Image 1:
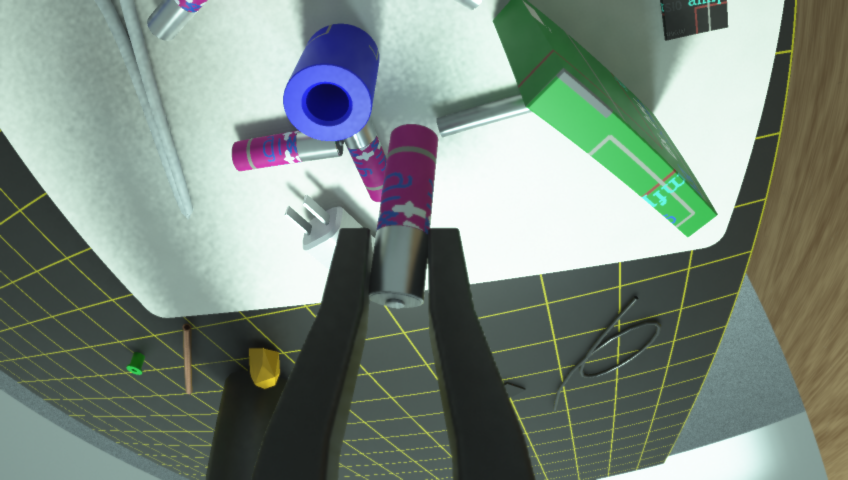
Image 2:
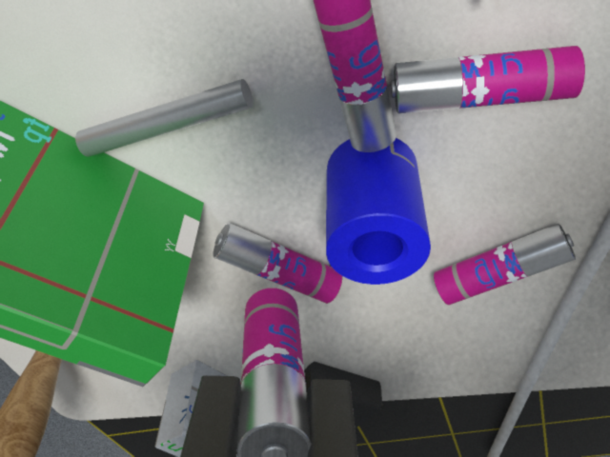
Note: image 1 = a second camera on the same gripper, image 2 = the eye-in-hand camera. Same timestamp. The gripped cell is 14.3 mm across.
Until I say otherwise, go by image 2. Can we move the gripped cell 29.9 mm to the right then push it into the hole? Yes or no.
No. Swing the gripped cell's rear end 6° to the left and 20° away from the viewer, pivoting on its tip. Then make that move, and slide it straight in.
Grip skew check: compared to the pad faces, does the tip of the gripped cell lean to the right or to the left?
Left
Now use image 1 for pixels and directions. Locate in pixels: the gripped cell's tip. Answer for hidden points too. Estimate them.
[414, 137]
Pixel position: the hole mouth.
[326, 104]
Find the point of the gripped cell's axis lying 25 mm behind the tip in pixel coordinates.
[405, 212]
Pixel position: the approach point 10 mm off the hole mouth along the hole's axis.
[322, 120]
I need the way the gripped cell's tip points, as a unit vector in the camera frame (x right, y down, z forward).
[0.09, -0.92, 0.39]
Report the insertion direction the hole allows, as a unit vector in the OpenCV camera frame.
[-0.01, -0.73, 0.69]
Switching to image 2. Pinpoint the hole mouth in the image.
[377, 252]
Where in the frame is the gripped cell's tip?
[271, 309]
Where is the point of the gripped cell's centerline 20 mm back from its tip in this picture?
[272, 355]
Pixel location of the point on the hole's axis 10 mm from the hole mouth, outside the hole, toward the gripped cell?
[379, 278]
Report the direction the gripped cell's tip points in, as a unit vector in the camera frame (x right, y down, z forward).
[-0.06, -0.42, 0.91]
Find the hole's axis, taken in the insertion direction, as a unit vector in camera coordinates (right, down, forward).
[0.03, -0.71, 0.71]
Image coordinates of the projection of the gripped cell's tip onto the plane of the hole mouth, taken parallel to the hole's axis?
[277, 250]
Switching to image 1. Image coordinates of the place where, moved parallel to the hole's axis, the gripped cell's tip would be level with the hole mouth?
[414, 101]
